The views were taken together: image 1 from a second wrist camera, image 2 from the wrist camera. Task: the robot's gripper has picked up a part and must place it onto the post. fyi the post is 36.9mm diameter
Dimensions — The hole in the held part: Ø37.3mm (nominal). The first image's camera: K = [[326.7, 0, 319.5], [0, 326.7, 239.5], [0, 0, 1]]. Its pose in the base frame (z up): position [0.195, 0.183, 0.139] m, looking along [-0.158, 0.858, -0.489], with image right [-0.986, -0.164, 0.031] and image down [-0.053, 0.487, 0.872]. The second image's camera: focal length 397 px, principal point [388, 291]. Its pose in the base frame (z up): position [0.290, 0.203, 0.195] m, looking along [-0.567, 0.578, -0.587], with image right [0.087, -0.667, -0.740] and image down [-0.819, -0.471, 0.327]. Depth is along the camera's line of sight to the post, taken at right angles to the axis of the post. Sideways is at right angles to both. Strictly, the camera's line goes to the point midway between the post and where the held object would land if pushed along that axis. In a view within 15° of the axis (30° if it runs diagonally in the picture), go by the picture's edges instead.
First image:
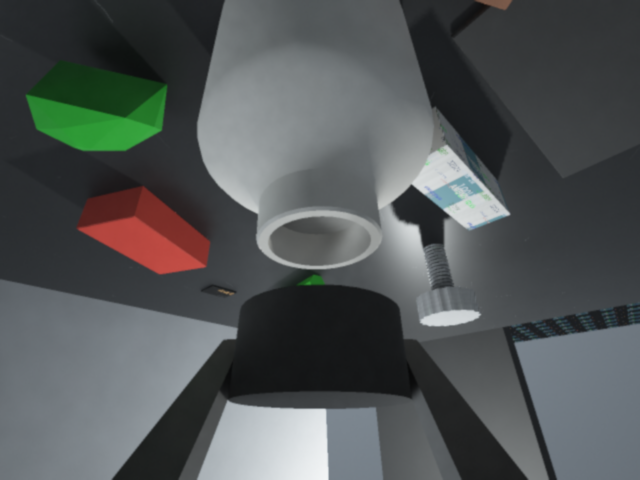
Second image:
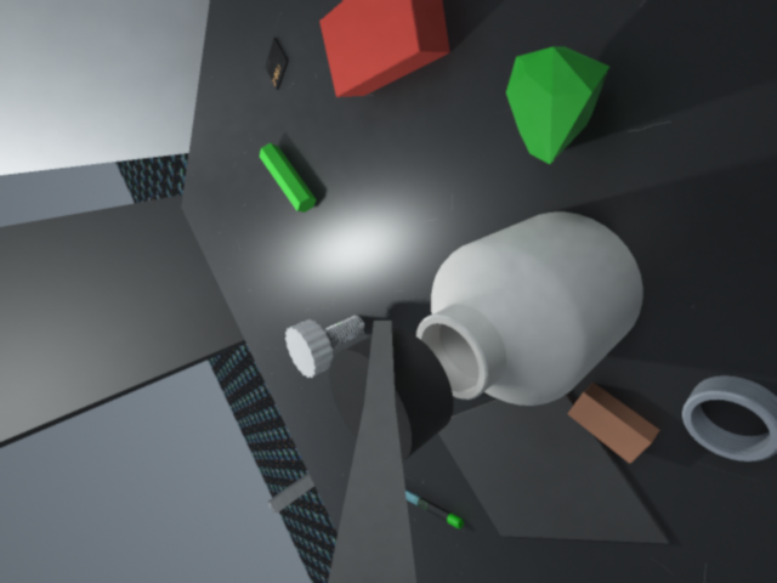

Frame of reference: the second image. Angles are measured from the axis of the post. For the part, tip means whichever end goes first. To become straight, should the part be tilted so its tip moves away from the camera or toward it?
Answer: It should be tilted so its tip moves toward the camera.
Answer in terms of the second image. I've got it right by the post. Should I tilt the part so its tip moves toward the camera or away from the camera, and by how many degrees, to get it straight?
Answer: Tip toward the camera, 3°
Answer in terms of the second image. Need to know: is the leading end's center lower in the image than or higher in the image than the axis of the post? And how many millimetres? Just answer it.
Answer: higher, 1.4 mm
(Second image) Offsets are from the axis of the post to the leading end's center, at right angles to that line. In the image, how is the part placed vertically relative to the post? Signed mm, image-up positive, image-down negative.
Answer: +1.4 mm
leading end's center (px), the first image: [319, 315]
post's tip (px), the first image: [319, 244]
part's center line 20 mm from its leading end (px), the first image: [319, 397]
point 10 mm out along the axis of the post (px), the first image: [320, 275]
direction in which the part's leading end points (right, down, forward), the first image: [0.00, -0.86, 0.52]
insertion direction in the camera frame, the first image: [-0.03, -0.87, 0.49]
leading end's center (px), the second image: [408, 379]
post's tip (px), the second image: [448, 358]
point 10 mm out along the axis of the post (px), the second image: [431, 369]
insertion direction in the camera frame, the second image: [0.74, -0.33, 0.59]
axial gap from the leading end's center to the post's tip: 20.8 mm
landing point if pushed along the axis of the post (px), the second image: [445, 355]
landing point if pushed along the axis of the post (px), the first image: [317, 246]
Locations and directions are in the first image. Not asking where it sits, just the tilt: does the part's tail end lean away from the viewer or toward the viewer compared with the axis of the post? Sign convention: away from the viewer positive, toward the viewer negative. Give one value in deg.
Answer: -2
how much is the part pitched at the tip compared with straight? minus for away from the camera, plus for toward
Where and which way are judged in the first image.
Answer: -2°
